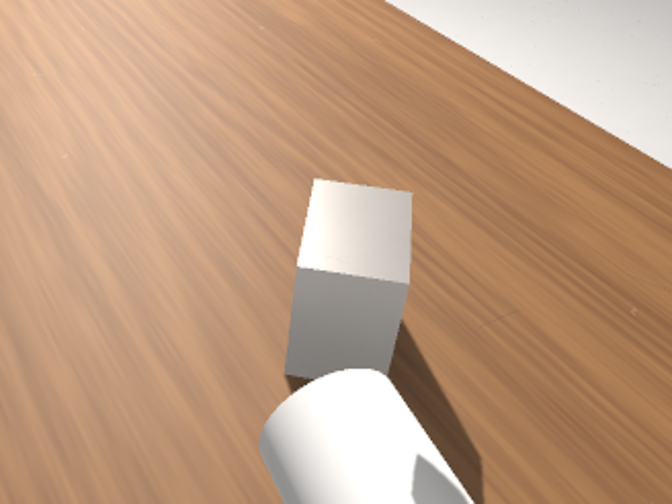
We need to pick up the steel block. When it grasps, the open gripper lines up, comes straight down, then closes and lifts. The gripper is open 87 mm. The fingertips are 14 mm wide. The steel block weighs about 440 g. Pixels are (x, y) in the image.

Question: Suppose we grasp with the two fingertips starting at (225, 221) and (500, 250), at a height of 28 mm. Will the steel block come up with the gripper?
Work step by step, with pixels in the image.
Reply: Way in: clear.
The fingers overlap it by 16 mm from their tips.
Width at the pads: 31 mm
Once gripped, the pads press on it head-on.
Weight: about 440 g
Center of mass: (348, 283), 18 mm horizontally from the middle of where it's gripped
The pads can hold that.
Answer: Yes.
